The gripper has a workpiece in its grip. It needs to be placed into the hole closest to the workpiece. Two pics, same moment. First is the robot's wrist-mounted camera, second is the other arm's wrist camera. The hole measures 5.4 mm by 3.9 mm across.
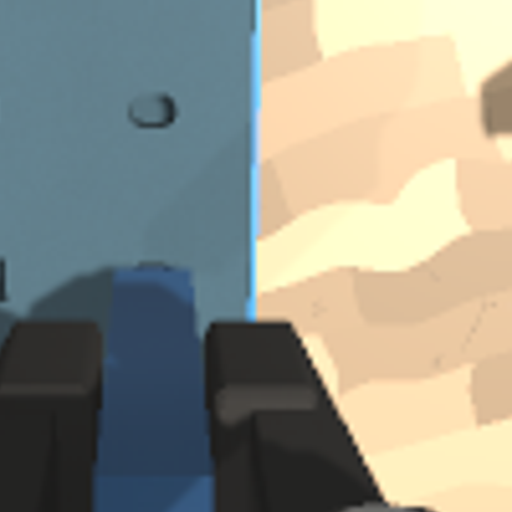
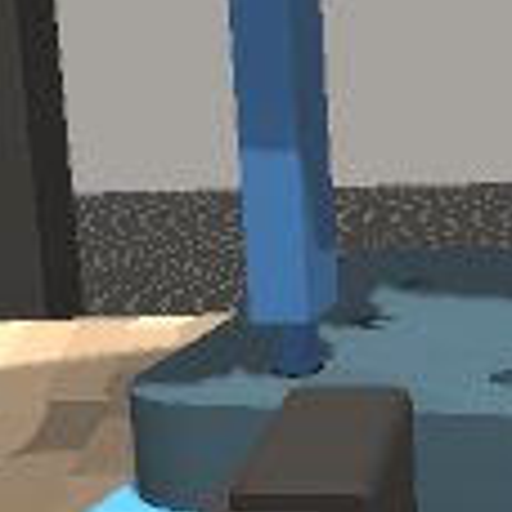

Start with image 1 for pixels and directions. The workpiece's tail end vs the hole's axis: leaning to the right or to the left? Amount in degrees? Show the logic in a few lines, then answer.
Leading end at [153, 280]
50 mm back along its center line: [153, 435]
If it were straight, that would be at [153, 435]
The difference has a component of 0.0 px to the left
At about 12.37 px/mm, that's 0.0 / 12.37 = 0.0 mm
Its tail end leans asin(0.0 / 50) = 0° that way
Answer: 0°

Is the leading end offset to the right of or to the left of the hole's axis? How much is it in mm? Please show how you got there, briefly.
Leading end at [153, 280], hole at [153, 280]
Gap along the axis ≈ 0.2 mm
Pushed straight in, it lands at [153, 280]
Its miss has a component of 0.0 px to the left
Scale that way ≈ 8.87 px/mm
Offset = 0.0 / 8.87 = 0.0 mm
Answer: 0.0 mm

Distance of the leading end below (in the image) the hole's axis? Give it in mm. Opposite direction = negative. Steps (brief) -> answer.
Leading end at [153, 280], hole at [153, 280]
Gap along the axis ≈ 0.2 mm
Pushed straight in, it lands at [153, 280]
Its miss has a component of 0.0 px toward the top of the picture
Scale that way ≈ 8.62 px/mm
Offset = 0.0 / 8.62 = 0.0 mm
Answer: 0.0
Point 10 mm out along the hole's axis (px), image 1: [153, 303]
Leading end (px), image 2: [298, 368]
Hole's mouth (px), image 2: [298, 369]
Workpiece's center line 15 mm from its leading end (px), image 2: [287, 196]
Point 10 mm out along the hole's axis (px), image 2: [291, 256]
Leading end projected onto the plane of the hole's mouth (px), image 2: [298, 369]
